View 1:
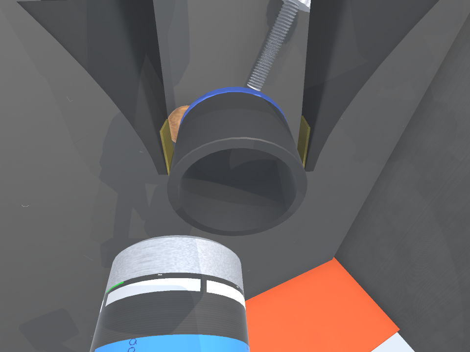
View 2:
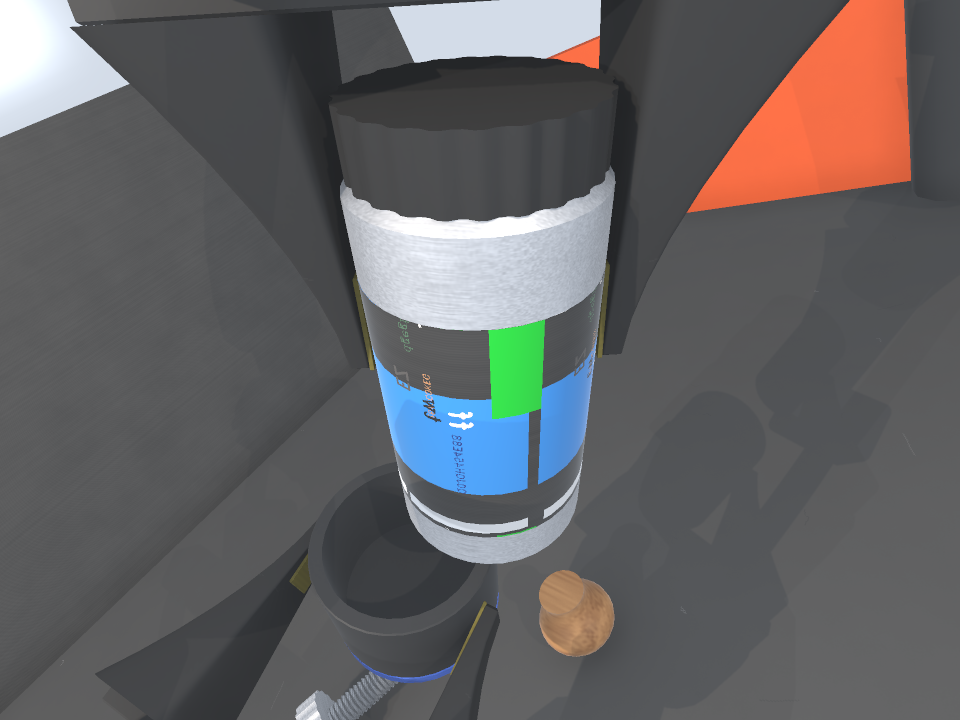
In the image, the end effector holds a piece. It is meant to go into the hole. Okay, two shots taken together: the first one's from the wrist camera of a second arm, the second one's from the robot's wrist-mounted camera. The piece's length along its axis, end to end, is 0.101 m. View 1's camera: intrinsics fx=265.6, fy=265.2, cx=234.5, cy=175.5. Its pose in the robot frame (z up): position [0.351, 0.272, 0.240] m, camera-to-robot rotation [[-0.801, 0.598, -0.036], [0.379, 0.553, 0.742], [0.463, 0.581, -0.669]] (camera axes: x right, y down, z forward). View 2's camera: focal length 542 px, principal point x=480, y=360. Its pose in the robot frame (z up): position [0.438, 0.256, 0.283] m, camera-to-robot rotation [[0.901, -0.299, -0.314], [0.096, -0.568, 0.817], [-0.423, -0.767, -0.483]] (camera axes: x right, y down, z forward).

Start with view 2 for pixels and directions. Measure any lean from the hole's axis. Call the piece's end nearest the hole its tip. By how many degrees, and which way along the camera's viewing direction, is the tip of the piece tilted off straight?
4° toward the camera
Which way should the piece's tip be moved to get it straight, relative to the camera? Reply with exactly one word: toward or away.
away
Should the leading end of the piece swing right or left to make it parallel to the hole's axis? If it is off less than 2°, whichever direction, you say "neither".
neither
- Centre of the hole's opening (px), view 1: x=237, y=195
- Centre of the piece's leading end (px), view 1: x=179, y=265
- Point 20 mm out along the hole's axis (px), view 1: x=241, y=237
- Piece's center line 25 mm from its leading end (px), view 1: x=174, y=341
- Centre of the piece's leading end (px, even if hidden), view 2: x=491, y=489
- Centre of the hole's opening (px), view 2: x=402, y=536
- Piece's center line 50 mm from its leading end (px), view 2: x=484, y=344
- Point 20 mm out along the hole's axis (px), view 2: x=391, y=500
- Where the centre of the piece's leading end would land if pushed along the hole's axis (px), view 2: x=493, y=528
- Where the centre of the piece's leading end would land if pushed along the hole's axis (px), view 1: x=184, y=220
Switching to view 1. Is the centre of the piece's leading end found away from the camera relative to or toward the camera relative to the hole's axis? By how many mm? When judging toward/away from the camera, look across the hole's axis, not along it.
Away, 16 mm
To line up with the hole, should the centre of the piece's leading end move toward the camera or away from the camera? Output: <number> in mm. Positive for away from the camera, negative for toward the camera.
-16
